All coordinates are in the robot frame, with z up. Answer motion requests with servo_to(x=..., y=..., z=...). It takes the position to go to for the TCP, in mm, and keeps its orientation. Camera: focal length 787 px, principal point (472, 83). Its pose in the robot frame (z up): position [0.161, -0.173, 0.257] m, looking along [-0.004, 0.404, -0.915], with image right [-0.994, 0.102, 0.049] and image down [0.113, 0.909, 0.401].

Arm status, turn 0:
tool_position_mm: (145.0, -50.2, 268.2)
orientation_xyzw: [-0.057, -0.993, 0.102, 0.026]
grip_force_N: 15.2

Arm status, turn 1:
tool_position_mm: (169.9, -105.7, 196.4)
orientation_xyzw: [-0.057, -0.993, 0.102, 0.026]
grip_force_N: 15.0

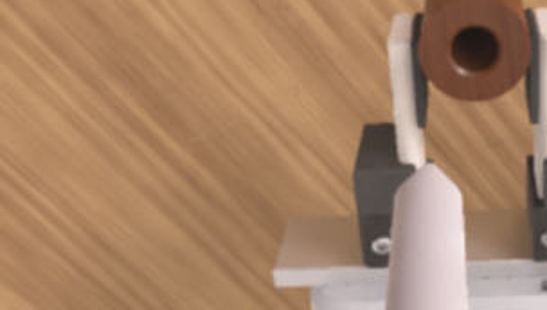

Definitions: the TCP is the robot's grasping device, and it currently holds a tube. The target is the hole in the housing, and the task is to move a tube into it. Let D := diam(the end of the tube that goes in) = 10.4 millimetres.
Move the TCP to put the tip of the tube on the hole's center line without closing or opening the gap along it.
servo_to(x=161.8, y=-105.0, z=196.7)
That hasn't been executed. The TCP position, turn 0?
(145.0, -50.2, 268.2)
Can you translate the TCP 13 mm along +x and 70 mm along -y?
servo_to(x=182.9, y=-175.7, z=196.4)
